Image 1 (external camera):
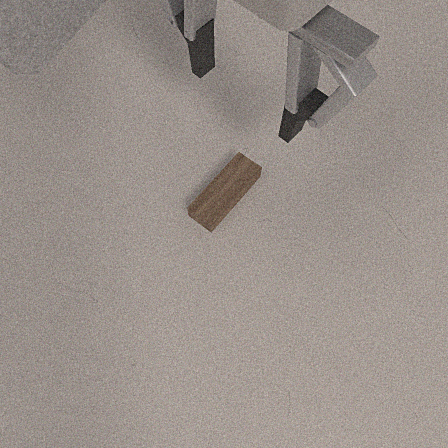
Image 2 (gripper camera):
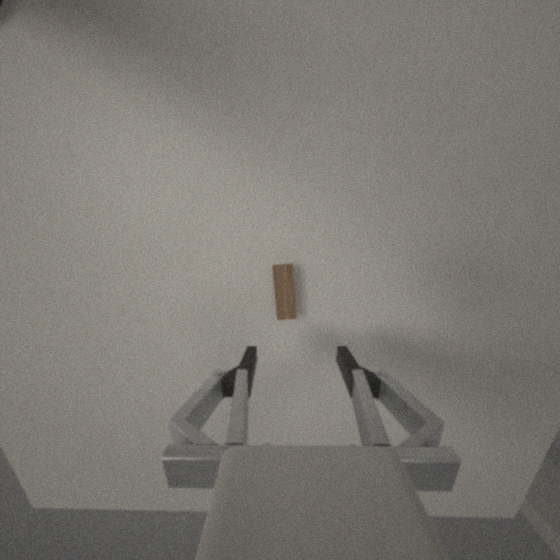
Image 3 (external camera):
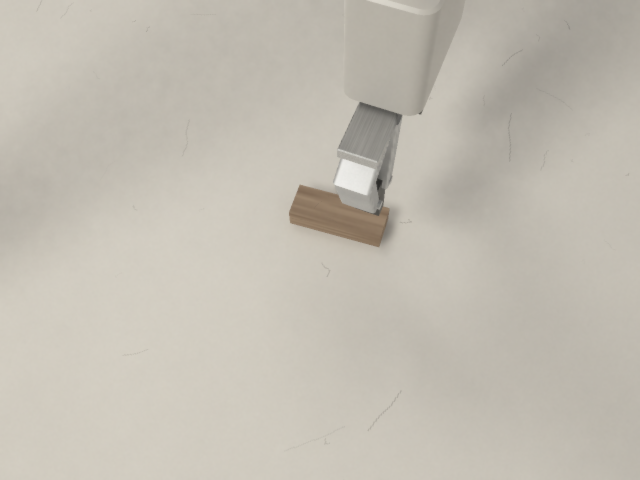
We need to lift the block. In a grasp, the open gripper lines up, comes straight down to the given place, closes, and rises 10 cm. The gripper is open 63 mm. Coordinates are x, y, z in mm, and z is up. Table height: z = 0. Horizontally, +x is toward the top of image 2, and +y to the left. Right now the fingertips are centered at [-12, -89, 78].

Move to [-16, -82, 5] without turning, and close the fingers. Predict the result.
It's held firmly, and lifts cleanly.

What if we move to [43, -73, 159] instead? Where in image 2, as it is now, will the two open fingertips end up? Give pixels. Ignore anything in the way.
[175, 363] and [361, 363]

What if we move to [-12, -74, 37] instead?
[246, 327] and [310, 327]
